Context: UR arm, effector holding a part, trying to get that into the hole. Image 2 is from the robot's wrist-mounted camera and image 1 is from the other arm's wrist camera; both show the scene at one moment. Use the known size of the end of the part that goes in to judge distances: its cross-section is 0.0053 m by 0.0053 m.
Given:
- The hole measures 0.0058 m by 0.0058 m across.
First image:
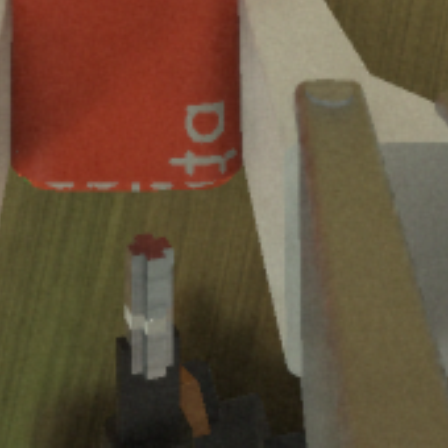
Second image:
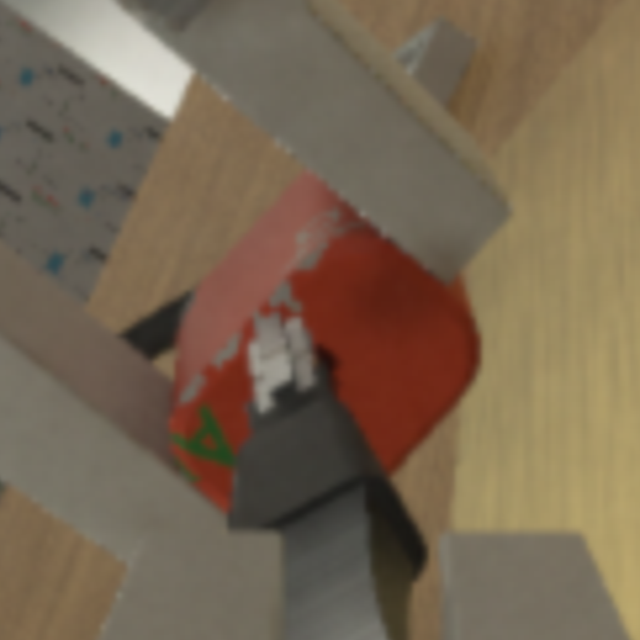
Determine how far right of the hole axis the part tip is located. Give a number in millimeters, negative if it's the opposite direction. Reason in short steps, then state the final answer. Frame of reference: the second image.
Tip at (279, 340), hole at (311, 375)
Gap along the axis ≈ 6.3 mm
Pushed straight in, it lands at (278, 316)
Its miss has a component of 28.7 px left
Scale that way ≈ 10.8 px/mm
Offset = 28.7 / 10.8 = 2.7 mm
So: -2.7

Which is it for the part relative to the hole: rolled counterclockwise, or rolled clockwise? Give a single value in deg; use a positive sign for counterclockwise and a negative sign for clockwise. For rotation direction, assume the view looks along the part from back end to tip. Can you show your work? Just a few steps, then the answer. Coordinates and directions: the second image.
Across its tip, its midline runs from (253, 354) to (305, 326)
Matched to the hole, that would run from (260, 361) to (299, 318)
So it's rolled about 20° clockwise
So: -20

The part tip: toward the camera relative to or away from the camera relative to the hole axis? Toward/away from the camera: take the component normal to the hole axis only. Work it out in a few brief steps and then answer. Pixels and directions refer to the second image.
The second image: tip at (279, 340), hole at (311, 375)
The first image: tip at (149, 246), hole at (130, 168)
Let g be the gap along the axis, d the offset away from the second image's camera, and s the offset to the right in the second image
s ≈ -2.7 mm
In the second image it looks -3.2 mm out along the axis: 0.35 g + 0.94 d + 0.02 s = -3.2
In the first image it looks 8.1 mm out along the axis: 0.93 g - 0.27 d - 0.26 s = 8.1
Solving: g = 6.3 mm, d = -5.7 mm
So: Toward

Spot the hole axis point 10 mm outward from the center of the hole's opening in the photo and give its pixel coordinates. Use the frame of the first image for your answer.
(131, 254)

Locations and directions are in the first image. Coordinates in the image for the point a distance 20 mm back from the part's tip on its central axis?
(148, 417)

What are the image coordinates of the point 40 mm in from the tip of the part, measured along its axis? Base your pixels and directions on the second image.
(328, 577)

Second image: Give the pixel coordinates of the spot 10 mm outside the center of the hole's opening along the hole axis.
(314, 416)

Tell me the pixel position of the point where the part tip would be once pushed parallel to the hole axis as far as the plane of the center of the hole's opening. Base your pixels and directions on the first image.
(148, 189)

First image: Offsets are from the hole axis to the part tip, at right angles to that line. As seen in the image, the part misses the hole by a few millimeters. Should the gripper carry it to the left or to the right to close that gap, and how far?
To the left, 2.2 mm
